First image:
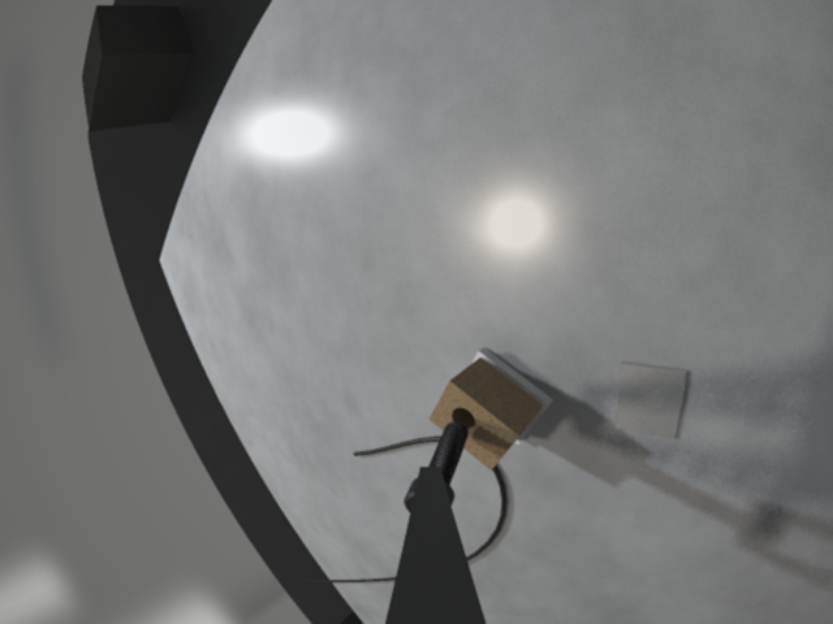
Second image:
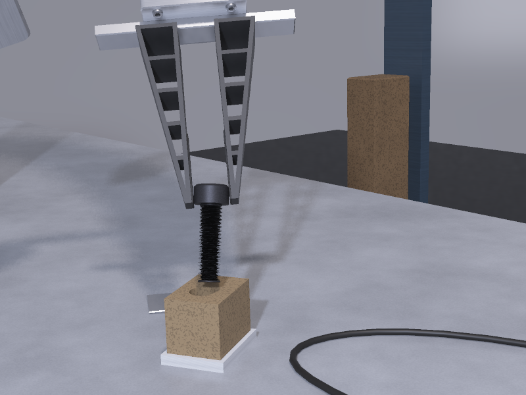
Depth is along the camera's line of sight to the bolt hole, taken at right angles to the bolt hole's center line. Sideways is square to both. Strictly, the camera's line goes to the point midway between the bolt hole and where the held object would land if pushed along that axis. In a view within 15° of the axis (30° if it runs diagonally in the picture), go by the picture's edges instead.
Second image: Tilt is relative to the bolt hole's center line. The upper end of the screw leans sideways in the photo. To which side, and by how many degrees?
Right, 4.2°
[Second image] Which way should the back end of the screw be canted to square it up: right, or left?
It should be canted left.
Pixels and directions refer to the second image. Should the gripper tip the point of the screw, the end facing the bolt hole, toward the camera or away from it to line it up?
Away from it
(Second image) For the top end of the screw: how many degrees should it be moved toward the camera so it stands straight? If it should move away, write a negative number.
+18.7°
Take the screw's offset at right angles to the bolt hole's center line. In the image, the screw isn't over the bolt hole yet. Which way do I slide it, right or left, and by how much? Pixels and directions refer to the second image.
Left, 3.0 mm
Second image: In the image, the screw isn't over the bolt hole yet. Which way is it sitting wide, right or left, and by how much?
Right, 3.0 mm
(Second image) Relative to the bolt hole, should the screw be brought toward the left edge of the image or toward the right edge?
It should be brought toward the left edge.
